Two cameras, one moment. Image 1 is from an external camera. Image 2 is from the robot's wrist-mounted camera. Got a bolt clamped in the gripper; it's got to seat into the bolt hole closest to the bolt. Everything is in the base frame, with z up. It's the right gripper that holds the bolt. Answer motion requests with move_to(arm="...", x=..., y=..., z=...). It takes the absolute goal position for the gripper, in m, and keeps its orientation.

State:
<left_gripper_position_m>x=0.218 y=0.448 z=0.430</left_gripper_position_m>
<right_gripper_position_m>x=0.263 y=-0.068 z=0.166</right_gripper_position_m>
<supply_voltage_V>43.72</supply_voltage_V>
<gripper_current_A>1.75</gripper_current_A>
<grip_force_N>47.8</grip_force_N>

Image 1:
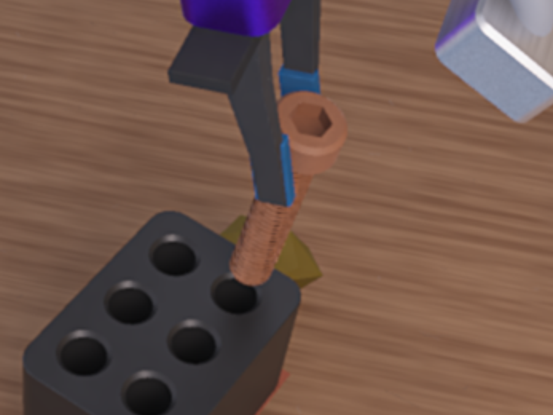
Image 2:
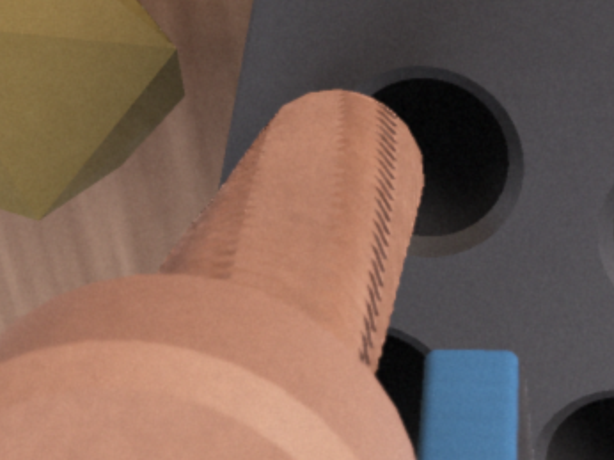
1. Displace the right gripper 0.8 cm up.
move_to(arm="right", x=0.263, y=-0.068, z=0.174)
